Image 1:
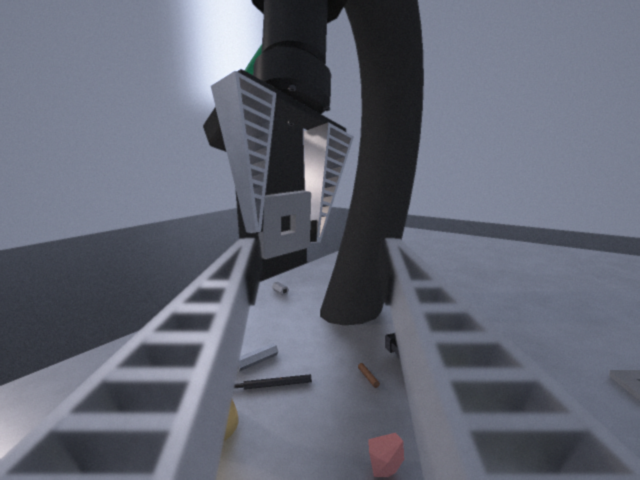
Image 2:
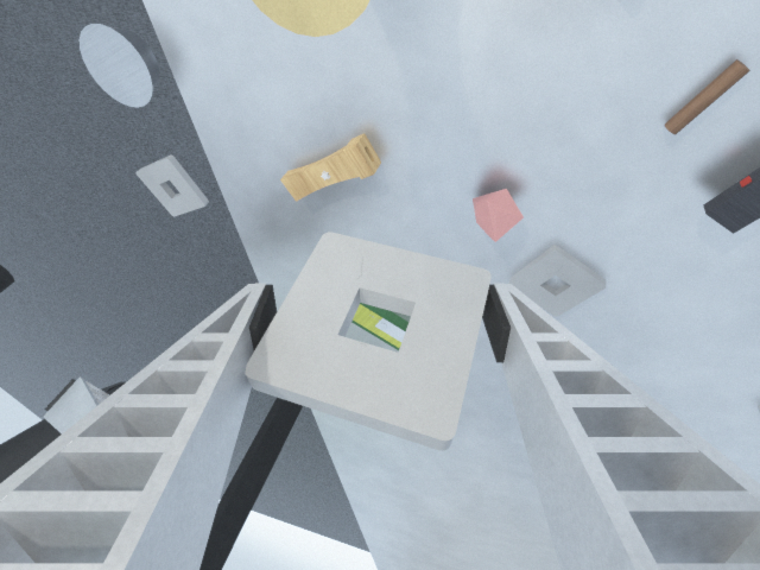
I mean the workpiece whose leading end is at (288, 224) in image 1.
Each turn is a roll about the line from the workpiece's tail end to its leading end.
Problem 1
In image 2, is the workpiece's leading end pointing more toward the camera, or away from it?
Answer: Away
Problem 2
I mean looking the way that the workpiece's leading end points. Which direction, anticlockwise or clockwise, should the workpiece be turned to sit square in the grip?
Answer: Anticlockwise
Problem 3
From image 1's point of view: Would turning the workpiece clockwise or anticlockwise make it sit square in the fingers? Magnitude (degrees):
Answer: Clockwise, 18°
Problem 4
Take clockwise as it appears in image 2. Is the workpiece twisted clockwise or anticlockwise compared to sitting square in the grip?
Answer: Clockwise
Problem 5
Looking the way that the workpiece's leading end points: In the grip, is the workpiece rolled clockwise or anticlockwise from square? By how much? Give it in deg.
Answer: Clockwise, 18°
